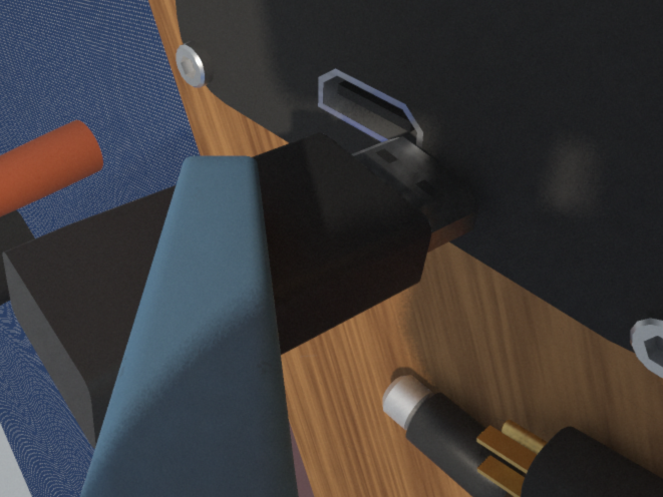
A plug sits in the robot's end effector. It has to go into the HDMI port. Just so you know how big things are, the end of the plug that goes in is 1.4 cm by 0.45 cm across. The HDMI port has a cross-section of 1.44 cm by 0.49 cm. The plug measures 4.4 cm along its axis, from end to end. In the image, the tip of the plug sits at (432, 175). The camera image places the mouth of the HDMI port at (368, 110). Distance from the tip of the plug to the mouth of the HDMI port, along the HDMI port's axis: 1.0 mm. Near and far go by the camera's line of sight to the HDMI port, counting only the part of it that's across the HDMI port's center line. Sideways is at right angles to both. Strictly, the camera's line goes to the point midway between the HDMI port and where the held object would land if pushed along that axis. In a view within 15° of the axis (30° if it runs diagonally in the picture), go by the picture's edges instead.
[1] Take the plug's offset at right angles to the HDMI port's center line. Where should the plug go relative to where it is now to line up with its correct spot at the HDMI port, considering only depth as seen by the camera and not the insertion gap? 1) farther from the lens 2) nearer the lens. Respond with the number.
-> 1
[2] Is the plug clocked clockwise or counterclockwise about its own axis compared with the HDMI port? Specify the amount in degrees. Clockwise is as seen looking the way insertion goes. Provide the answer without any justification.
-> Clockwise, 4°
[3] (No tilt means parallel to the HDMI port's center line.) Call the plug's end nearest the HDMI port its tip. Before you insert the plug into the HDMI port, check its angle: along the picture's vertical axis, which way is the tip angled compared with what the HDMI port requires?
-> Down
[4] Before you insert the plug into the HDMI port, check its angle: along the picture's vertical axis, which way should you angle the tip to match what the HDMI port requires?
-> Up
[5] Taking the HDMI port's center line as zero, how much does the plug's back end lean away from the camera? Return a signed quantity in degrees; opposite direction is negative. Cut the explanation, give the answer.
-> 1
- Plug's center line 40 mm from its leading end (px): (89, 327)
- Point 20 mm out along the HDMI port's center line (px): (233, 185)
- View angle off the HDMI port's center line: 51°
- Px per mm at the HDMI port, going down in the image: 8.8
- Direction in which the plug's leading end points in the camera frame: [0.81, -0.30, 0.50]
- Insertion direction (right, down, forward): [0.74, -0.41, 0.53]
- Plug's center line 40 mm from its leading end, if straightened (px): (120, 383)
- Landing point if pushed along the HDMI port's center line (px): (437, 171)
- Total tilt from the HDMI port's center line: 8°
